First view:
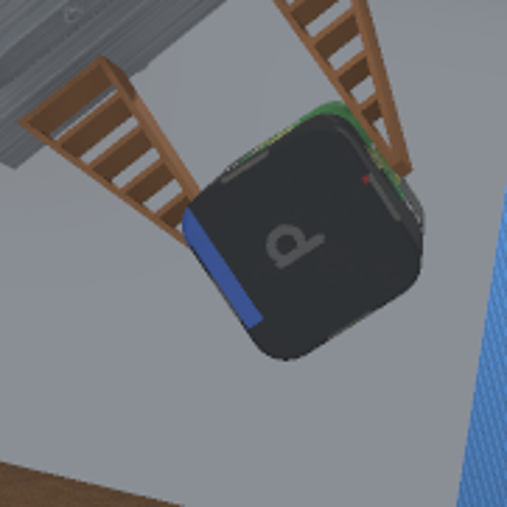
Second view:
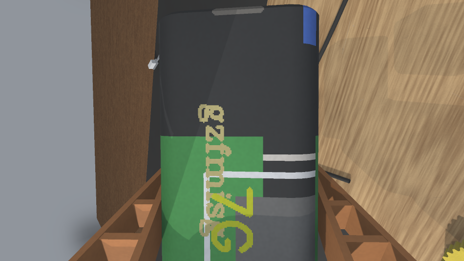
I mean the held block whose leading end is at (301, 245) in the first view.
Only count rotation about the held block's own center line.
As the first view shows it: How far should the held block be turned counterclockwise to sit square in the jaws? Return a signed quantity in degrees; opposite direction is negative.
5.0
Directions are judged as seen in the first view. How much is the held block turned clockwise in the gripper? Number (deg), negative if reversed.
5.0
